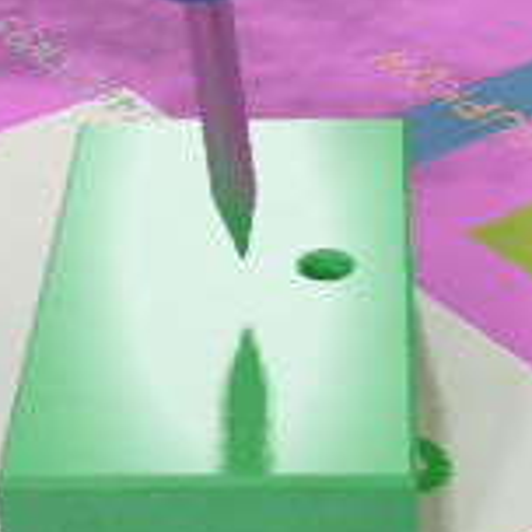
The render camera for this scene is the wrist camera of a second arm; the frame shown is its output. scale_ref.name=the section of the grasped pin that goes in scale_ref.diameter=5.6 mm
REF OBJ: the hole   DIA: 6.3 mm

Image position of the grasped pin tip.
(243, 257)

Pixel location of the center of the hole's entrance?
(325, 264)

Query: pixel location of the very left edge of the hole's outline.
(301, 265)

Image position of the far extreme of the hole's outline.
(325, 251)

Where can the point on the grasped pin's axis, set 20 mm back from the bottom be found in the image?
(221, 104)

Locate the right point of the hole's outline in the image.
(350, 263)

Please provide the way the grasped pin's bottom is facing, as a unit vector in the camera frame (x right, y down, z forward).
[0.12, 0.84, 0.53]

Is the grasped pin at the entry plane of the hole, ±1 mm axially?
no

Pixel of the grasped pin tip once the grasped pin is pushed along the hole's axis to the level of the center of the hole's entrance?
(245, 290)

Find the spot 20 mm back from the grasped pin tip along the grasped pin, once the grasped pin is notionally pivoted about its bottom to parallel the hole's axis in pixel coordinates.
(235, 111)

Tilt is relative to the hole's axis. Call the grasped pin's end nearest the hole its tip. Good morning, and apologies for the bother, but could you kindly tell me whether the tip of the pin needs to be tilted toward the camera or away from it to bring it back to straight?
Away

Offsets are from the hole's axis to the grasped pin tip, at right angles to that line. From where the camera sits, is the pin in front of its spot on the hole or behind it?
in front

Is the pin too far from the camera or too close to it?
Too close to the camera, by 5 mm.

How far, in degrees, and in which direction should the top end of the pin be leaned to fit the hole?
5° to the right
